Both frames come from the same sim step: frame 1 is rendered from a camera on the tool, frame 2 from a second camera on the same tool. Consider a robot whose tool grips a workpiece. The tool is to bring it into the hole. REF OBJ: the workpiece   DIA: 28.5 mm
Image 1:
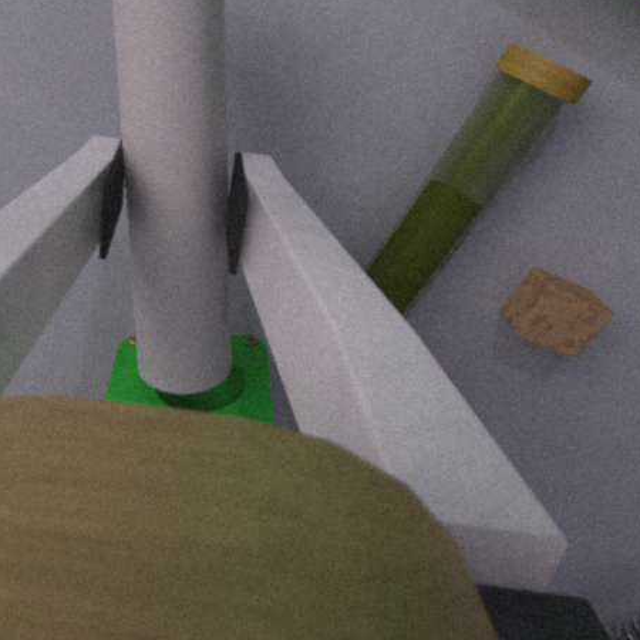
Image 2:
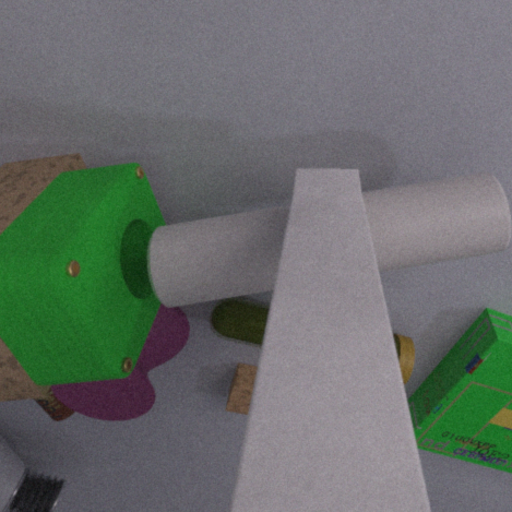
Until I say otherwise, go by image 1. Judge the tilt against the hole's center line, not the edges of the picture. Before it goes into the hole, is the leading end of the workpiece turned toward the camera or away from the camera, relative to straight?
toward
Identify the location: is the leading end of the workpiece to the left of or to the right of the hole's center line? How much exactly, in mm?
left, 4.5 mm
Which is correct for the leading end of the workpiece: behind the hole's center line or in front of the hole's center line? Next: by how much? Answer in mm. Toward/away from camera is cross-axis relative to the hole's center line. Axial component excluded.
in front, 10.8 mm
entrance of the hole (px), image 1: [199, 381]
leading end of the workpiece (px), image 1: [184, 370]
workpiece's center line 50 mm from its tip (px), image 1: [178, 217]
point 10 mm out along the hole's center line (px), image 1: [198, 356]
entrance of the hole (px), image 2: [141, 258]
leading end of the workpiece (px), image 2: [161, 267]
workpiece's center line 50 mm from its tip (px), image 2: [302, 243]
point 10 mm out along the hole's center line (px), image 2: [166, 255]
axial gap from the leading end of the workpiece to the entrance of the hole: 12.9 mm
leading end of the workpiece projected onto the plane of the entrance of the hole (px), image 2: [127, 271]
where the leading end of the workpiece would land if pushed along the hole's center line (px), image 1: [186, 403]
